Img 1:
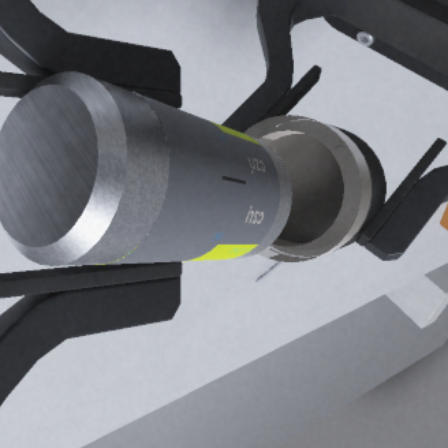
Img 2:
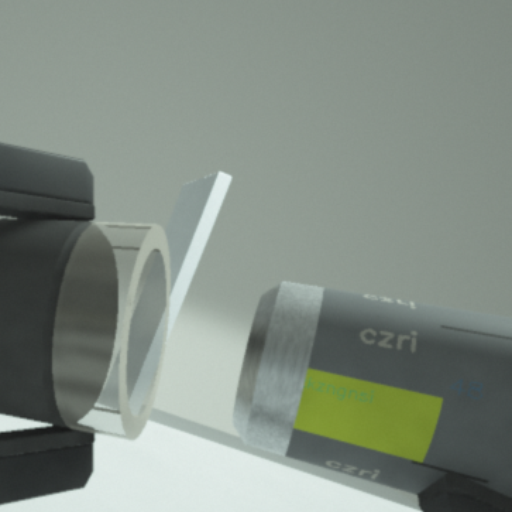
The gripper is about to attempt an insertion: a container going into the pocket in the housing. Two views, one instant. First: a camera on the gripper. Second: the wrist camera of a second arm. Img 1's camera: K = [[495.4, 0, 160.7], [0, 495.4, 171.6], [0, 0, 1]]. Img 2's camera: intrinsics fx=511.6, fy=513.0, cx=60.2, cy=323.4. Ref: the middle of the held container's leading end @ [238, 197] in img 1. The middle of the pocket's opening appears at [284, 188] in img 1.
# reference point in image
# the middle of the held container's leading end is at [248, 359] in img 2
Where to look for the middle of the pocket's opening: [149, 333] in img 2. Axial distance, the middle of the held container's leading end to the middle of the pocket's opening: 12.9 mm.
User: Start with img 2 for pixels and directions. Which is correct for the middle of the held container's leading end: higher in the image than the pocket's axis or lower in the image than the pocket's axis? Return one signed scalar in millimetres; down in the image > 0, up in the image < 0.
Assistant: 2
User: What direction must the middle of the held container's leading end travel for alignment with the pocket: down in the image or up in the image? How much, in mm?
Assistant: 2 mm up
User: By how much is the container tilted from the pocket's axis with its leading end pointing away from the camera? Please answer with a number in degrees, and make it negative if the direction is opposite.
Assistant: 2.8
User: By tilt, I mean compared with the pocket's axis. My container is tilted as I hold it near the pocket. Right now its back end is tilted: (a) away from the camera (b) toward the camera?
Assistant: b
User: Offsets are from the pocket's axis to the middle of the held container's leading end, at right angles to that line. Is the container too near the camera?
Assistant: No
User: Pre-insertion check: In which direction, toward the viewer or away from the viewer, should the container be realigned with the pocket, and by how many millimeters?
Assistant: Toward the viewer, 3 mm
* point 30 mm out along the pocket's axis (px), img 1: [209, 189]
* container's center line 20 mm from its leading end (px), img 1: [173, 186]
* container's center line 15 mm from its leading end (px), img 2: [377, 388]
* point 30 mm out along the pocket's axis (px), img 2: [407, 364]
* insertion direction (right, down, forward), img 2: [-0.92, -0.11, 0.36]
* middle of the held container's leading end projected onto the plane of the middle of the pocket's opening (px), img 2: [152, 347]
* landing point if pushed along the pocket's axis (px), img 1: [267, 195]
